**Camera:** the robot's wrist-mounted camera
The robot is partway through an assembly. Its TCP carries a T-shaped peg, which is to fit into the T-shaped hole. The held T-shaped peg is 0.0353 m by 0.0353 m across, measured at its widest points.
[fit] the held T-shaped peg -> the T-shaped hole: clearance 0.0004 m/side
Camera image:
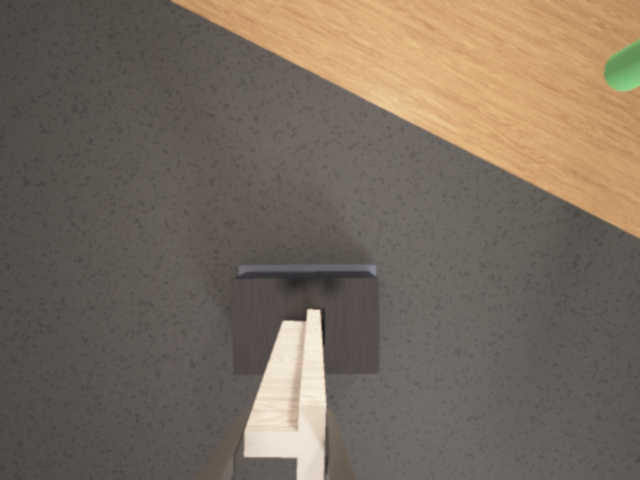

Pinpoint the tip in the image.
(301, 327)
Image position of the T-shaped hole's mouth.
(305, 327)
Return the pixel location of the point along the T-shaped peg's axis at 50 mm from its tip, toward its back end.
(297, 352)
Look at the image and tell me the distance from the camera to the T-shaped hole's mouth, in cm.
26.5 cm
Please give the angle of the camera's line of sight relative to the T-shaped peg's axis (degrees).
21°
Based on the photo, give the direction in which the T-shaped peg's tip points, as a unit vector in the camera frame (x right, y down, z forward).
[-0.02, -0.04, 1.00]
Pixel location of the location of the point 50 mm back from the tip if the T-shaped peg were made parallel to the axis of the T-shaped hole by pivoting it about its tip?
(296, 352)
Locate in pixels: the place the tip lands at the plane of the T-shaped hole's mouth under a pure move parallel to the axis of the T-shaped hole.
(301, 325)
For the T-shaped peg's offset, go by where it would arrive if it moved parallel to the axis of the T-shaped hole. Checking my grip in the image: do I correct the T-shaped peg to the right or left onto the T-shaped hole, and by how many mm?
Right, 4.4 mm
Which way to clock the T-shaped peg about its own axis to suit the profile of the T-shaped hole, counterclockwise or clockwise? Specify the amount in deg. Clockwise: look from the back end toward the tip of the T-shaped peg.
counterclockwise, 2°
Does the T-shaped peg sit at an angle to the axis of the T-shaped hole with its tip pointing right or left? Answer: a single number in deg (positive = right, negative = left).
-1
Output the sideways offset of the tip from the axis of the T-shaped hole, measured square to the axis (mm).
4.4 mm
